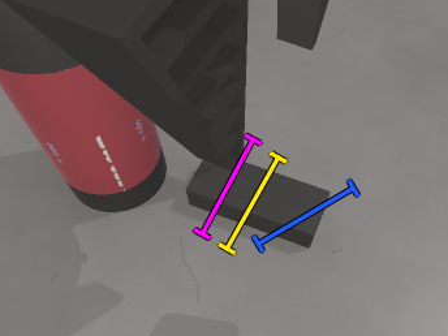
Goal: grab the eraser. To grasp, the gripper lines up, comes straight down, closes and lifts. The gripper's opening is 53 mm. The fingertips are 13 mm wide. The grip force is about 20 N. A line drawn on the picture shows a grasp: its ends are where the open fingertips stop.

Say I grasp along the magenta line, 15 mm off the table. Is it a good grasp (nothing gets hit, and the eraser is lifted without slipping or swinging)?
No.
